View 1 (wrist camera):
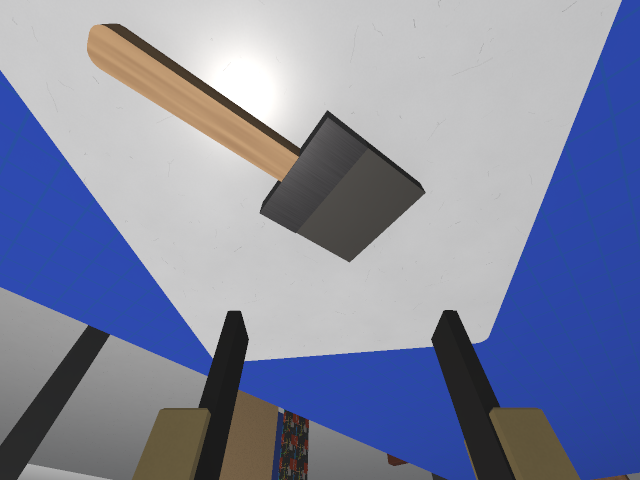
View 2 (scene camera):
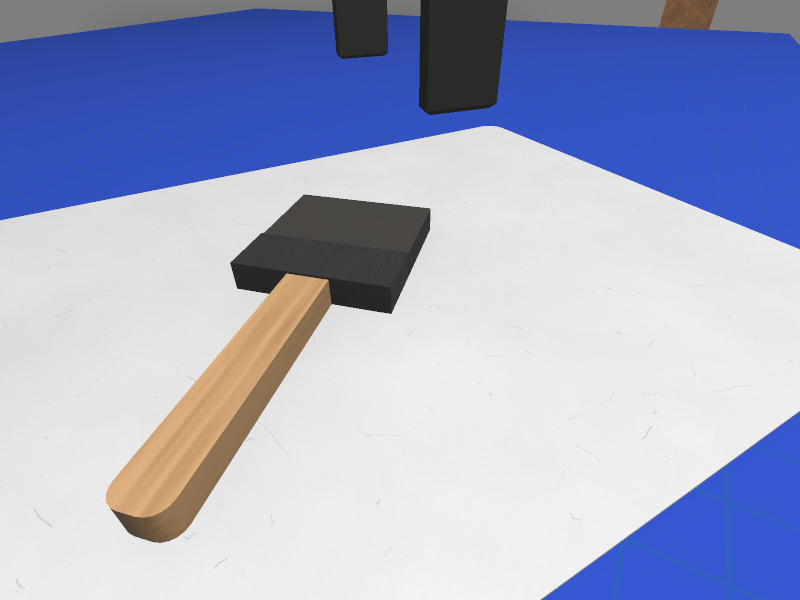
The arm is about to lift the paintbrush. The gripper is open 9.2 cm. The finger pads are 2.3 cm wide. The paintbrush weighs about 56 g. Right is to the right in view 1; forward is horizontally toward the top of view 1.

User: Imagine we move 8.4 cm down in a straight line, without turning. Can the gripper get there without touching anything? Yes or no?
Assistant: No
